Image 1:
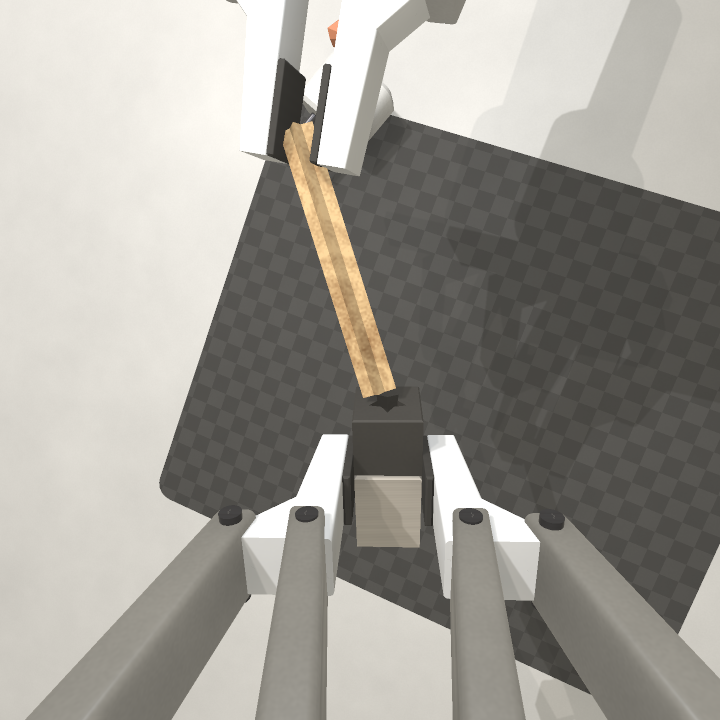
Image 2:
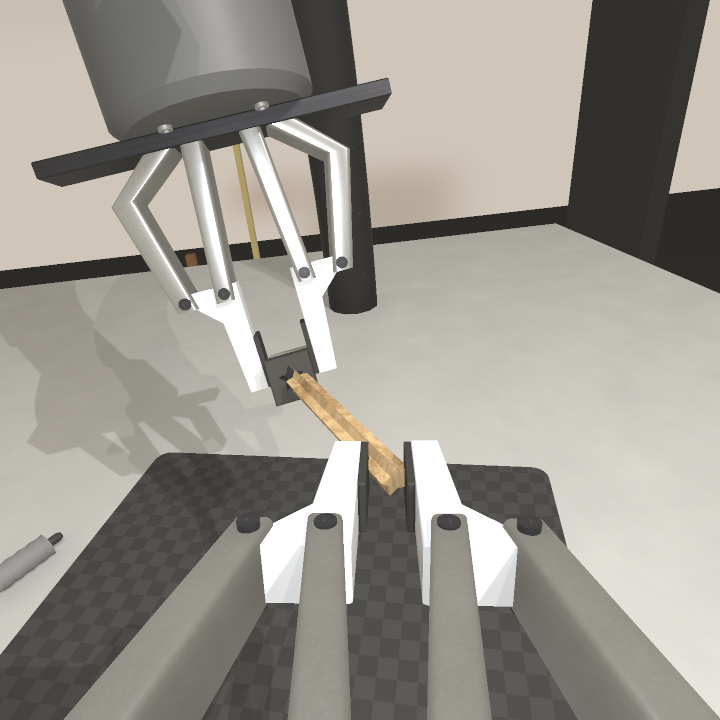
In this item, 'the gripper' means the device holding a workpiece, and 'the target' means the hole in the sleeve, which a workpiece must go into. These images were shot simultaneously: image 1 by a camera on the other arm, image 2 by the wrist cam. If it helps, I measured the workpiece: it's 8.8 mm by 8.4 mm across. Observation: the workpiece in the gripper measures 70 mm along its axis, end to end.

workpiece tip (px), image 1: (379, 392)
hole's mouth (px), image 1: (387, 402)
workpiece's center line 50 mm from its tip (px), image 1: (321, 205)
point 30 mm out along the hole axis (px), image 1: (387, 289)
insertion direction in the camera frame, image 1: [0.03, 0.90, 0.43]
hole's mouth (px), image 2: (291, 378)
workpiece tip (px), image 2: (297, 380)
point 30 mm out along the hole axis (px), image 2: (288, 389)
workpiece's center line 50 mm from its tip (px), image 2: (360, 443)
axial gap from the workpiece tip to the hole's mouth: 2 mm
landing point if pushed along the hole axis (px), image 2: (297, 379)
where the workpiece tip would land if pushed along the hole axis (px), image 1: (380, 400)
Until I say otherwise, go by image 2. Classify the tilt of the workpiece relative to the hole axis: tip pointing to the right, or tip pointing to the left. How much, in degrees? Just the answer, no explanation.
left, 22°
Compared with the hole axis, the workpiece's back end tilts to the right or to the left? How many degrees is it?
right, 22°
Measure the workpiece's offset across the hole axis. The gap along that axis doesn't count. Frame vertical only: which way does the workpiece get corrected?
Toward the top
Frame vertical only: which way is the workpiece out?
Toward the bottom
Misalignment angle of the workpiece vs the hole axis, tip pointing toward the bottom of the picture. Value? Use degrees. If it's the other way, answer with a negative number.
-16
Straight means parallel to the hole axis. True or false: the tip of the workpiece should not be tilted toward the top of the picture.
True
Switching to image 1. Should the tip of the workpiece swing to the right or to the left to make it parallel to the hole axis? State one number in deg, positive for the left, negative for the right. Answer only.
17
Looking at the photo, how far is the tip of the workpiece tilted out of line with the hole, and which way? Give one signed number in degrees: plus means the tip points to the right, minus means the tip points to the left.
17°
